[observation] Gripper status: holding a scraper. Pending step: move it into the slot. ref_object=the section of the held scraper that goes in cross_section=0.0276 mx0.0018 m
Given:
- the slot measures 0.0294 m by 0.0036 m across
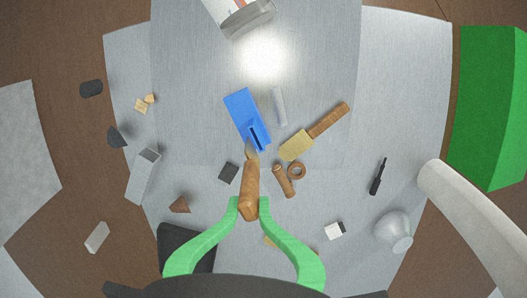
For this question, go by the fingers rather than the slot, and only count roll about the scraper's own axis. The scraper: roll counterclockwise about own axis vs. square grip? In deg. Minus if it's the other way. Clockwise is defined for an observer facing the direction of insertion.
24
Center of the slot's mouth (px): (256, 139)
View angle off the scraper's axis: 20°

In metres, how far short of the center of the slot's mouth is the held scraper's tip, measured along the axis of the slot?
Unclear from this far: probably 0.0070 to 0.0340 m. A closer look would settle it.
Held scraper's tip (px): (253, 145)

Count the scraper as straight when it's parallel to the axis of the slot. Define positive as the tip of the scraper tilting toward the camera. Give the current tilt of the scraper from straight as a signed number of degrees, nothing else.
-2
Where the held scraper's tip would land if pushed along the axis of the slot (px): (254, 138)
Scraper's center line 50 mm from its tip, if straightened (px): (251, 168)
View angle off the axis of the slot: 20°
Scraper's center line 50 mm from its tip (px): (251, 166)
